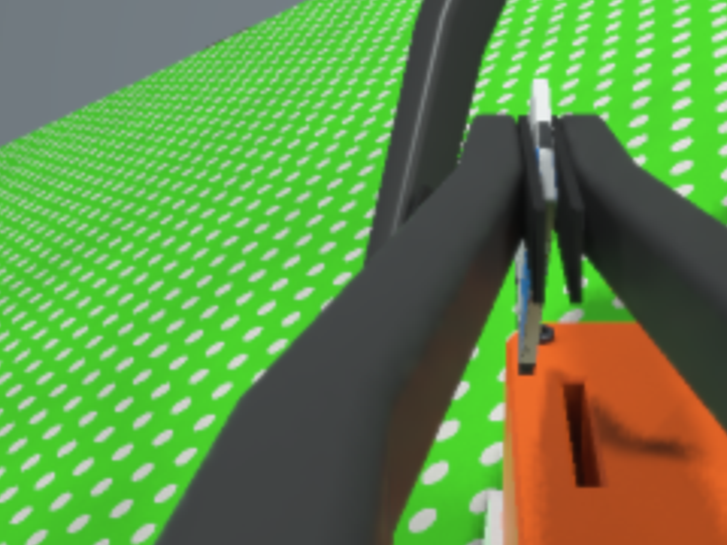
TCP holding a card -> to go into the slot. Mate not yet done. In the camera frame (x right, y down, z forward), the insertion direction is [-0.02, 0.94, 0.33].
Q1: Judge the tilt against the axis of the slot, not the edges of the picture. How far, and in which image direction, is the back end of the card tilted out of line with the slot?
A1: 4° to the right

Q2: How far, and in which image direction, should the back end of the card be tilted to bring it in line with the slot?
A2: 4° to the left

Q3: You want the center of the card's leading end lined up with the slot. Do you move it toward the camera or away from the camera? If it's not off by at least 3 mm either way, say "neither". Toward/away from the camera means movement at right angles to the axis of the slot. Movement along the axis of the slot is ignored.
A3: Toward

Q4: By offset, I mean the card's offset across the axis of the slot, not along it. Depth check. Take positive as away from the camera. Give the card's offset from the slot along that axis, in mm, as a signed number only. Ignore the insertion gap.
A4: +8.5

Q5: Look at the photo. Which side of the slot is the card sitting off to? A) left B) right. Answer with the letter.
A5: A

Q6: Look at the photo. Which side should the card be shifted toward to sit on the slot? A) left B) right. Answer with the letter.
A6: B

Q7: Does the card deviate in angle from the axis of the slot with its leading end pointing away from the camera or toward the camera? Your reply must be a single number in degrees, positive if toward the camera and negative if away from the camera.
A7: -18

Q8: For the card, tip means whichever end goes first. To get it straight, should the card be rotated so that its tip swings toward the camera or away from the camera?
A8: Toward the camera

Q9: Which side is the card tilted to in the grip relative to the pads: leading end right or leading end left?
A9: Left
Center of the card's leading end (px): (523, 309)
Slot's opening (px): (580, 427)
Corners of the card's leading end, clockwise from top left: (514, 249), (528, 249), (534, 376), (518, 375)
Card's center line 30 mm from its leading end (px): (543, 147)
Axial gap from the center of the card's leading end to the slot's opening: 13.4 mm
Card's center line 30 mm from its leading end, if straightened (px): (529, 110)
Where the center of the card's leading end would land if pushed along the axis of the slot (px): (521, 391)
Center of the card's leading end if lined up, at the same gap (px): (584, 342)
